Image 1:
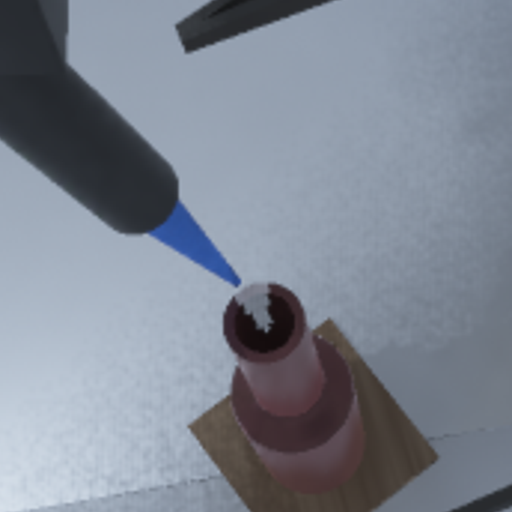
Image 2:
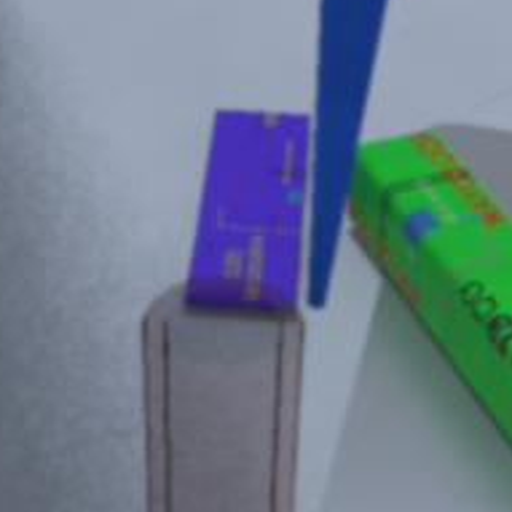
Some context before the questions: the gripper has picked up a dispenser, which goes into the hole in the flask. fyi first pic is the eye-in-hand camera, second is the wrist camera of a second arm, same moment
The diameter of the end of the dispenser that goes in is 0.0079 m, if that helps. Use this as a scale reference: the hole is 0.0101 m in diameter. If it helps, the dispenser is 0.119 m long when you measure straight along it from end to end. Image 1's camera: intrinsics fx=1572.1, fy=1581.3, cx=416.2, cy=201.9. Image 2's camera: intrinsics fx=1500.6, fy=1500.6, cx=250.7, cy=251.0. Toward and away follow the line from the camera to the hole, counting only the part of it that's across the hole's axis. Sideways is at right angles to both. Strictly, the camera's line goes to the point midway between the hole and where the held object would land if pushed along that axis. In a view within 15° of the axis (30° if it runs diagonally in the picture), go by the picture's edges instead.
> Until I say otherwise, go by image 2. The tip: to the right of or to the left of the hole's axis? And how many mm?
right, 7.8 mm

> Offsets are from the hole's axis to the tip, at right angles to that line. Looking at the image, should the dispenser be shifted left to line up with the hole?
Yes

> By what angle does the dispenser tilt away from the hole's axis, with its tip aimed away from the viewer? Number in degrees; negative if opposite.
-9

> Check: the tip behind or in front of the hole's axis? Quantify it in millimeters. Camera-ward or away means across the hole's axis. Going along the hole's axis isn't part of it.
behind, 1.9 mm

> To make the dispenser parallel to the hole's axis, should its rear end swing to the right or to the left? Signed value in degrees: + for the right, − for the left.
-3

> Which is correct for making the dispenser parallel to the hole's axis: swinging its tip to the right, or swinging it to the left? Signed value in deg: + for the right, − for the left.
3
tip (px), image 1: (237, 282)
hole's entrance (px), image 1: (264, 322)
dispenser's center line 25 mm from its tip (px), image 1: (190, 240)
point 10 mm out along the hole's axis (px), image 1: (258, 307)
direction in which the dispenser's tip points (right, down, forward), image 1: [0.18, 0.30, 0.94]
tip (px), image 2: (316, 304)
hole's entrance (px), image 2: (223, 326)
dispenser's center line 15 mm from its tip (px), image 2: (335, 144)
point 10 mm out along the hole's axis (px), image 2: (225, 231)
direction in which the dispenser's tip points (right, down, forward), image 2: [-0.09, 0.88, 0.47]
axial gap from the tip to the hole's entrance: 1.2 mm
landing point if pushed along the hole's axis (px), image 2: (315, 315)
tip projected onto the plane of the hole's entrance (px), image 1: (237, 284)

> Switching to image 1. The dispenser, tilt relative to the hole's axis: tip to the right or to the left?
right

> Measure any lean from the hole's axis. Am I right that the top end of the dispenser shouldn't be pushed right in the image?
No
